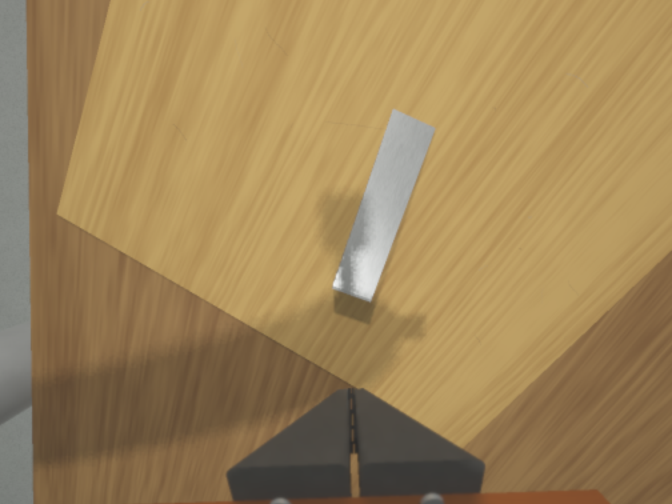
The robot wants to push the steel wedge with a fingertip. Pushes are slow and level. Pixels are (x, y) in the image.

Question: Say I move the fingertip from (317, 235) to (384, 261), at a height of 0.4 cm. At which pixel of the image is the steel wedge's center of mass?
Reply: (372, 234)

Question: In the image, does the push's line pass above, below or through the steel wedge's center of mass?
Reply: Below it

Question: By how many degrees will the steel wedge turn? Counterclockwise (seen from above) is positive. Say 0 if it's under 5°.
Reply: 36
